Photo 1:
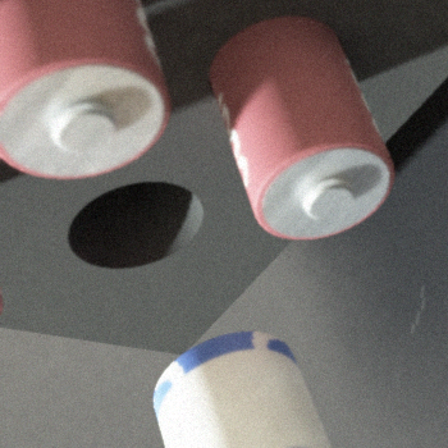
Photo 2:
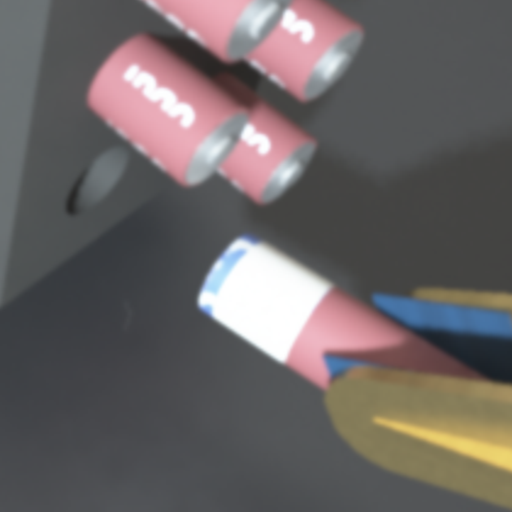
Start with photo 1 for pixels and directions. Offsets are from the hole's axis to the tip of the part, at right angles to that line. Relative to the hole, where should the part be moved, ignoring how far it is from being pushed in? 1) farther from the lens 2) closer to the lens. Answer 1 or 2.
1
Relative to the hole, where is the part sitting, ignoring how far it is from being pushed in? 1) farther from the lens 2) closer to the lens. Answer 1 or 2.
2
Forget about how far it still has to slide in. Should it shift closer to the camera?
No
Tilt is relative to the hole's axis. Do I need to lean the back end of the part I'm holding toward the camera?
No.
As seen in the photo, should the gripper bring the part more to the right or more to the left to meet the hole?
It should bring it more to the left.
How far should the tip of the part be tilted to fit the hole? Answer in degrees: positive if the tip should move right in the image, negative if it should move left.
+2°
